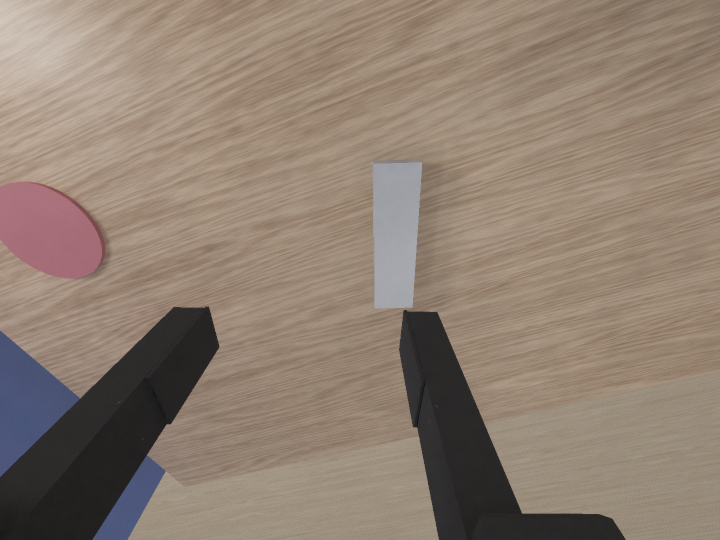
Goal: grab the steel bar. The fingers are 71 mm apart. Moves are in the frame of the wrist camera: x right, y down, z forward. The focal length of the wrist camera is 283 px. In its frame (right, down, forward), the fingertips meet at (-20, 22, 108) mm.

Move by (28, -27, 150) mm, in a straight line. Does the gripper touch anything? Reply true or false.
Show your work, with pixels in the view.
Path of the gripper's tip: (308, 328) to (369, 264)
Height above the table: 160 mm to 14 mm
After 147 mm, a finger hits the steel bar at (409, 257).
Answer: true

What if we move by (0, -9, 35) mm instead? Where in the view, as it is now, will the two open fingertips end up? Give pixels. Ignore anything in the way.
(250, 294) and (390, 297)

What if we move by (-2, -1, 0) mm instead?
(208, 324) and (394, 327)
